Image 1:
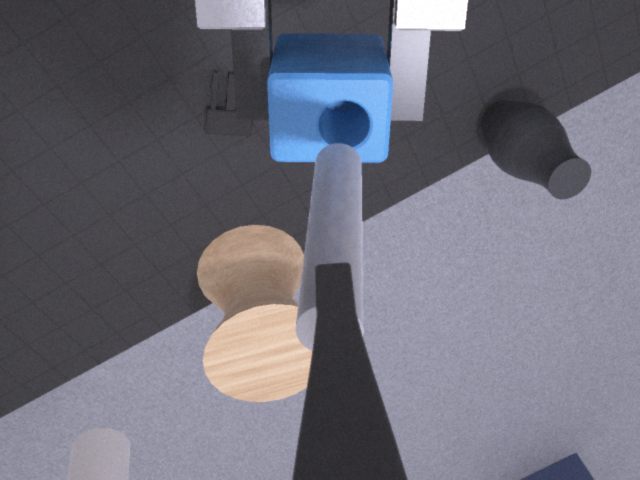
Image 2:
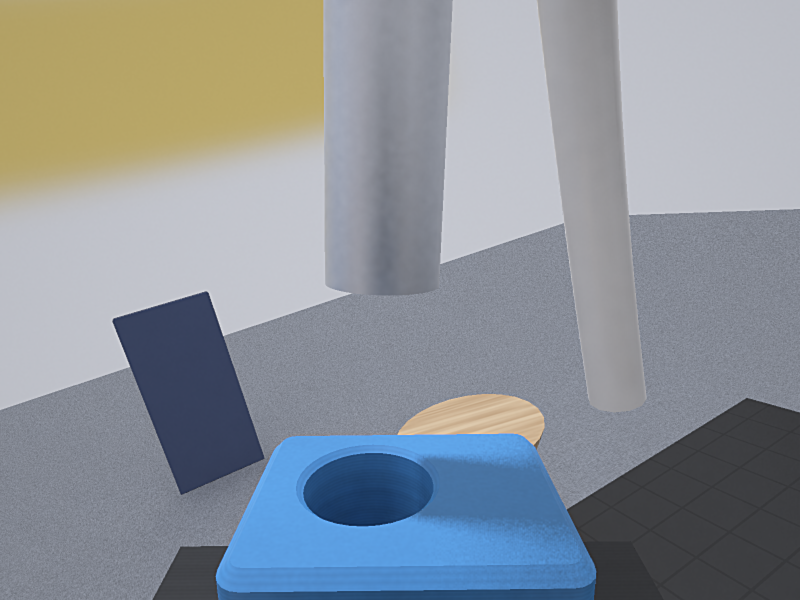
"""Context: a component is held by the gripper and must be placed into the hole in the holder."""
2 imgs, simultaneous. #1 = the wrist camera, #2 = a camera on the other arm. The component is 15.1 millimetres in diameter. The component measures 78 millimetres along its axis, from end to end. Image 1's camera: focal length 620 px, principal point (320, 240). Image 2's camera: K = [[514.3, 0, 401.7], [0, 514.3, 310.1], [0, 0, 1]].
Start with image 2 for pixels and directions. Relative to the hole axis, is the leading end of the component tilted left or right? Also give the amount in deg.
left, 2°
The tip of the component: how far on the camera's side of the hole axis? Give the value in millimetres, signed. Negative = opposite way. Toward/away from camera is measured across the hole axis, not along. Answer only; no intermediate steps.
-0.1
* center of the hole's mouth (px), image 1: (344, 126)
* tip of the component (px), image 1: (338, 164)
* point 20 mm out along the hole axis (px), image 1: (345, 151)
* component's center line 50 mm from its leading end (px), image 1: (333, 255)
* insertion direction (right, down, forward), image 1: [0.01, -0.57, 0.82]
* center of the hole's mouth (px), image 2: (368, 480)
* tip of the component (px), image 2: (382, 283)
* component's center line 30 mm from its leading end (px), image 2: (387, 36)
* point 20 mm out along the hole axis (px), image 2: (364, 350)
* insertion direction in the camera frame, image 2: [0.01, 0.97, 0.24]
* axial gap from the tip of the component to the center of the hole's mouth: 29.2 mm
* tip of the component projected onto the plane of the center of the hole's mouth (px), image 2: (386, 478)
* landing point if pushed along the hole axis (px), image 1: (337, 127)
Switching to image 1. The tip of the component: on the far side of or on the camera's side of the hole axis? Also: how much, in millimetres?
far side, 0.1 mm
